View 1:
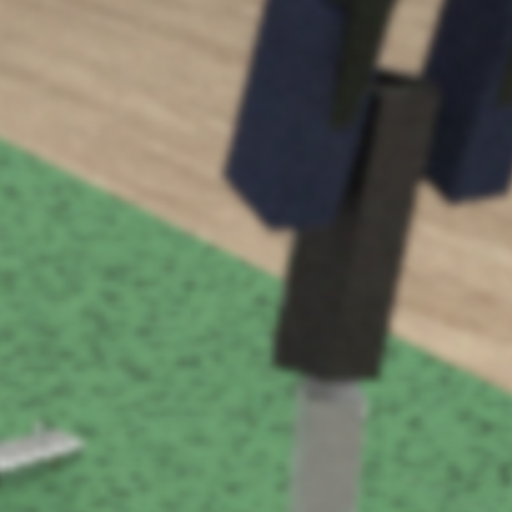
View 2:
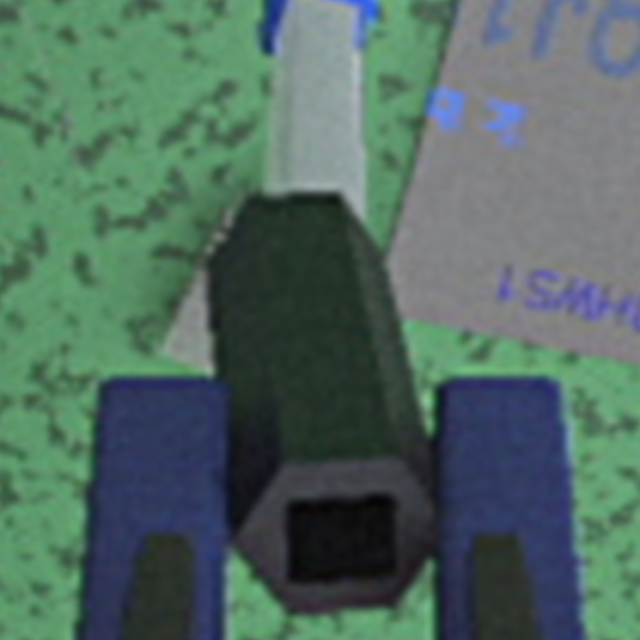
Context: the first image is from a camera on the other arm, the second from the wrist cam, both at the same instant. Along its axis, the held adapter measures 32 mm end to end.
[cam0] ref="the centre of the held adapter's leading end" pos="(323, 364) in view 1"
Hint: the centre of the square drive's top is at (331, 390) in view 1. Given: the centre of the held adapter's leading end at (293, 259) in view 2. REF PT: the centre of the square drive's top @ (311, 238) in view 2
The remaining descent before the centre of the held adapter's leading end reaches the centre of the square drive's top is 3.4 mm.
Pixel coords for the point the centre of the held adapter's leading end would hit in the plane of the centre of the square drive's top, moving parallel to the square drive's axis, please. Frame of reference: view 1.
(321, 392)
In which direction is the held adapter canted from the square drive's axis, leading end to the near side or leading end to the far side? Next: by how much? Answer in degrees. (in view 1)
2° to the near side
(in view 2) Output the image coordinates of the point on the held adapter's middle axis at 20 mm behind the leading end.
(321, 420)
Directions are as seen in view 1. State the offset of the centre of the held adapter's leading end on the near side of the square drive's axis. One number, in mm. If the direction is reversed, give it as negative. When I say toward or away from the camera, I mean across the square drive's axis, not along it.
0.6
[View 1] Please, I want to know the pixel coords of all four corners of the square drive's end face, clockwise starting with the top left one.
(296, 380), (353, 378), (367, 400), (309, 402)
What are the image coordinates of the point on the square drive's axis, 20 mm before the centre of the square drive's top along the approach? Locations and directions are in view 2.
(309, 387)
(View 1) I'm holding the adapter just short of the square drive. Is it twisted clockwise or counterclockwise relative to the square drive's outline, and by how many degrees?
Counterclockwise, 18 degrees.
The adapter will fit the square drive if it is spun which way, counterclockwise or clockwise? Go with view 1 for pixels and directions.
clockwise
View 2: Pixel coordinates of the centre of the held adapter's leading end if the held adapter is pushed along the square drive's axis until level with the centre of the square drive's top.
(294, 237)
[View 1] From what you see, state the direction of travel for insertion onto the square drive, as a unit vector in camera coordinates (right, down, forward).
[0.04, 0.90, 0.44]
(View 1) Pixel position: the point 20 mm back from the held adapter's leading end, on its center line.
(358, 189)
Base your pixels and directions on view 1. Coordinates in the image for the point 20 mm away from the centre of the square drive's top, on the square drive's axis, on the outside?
(346, 218)
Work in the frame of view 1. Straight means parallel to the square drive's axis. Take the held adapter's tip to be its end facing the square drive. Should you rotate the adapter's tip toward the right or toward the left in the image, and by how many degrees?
Toward the right, 6°
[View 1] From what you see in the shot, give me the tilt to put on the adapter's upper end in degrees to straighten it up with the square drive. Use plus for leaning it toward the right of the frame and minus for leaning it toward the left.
-6°
